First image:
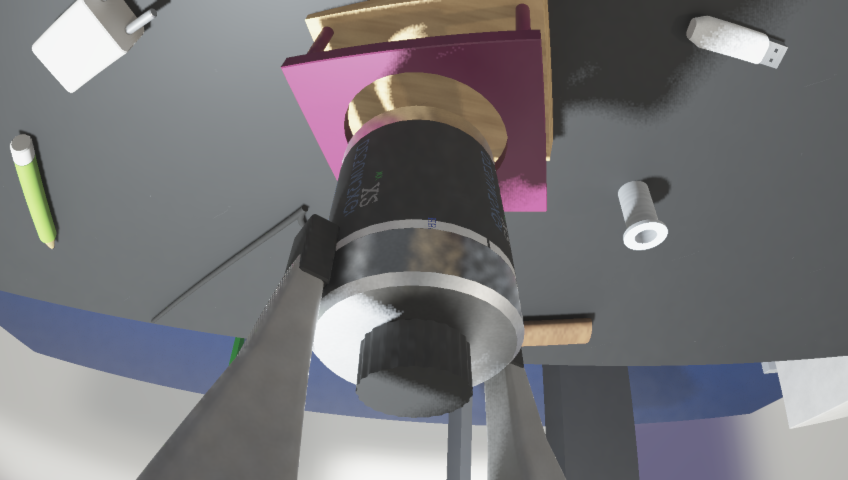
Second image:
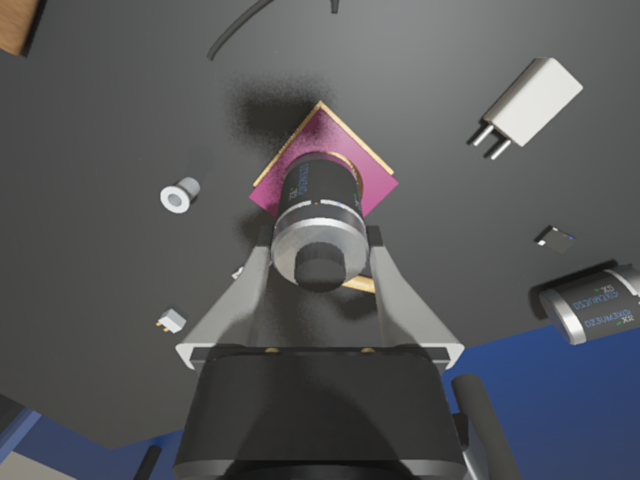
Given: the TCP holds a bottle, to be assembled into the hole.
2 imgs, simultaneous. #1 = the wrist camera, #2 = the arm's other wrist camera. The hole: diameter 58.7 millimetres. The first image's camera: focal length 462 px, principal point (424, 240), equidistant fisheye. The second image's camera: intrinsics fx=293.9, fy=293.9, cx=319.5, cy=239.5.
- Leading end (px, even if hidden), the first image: (418, 169)
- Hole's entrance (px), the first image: (424, 140)
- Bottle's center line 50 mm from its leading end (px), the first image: (416, 276)
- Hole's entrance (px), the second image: (324, 191)
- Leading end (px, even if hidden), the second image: (319, 185)
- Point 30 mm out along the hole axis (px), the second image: (325, 205)
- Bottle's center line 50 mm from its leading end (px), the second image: (319, 230)
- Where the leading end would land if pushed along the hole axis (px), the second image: (320, 182)
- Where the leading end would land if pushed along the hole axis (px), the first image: (421, 154)

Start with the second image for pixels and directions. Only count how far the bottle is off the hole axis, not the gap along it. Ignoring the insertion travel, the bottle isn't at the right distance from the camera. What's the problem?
It's too close to the camera.

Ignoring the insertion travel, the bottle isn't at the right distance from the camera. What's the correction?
Move it farther from the camera.

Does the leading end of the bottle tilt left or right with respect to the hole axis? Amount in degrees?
0°

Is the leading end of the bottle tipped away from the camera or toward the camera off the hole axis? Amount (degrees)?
Toward, 14°

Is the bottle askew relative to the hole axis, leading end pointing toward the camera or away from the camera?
Toward

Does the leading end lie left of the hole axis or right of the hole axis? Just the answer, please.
Left

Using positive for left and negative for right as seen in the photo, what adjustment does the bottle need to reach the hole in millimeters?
-4 mm

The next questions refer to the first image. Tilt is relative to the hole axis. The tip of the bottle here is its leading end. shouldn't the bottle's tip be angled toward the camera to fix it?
yes

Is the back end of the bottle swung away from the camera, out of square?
No
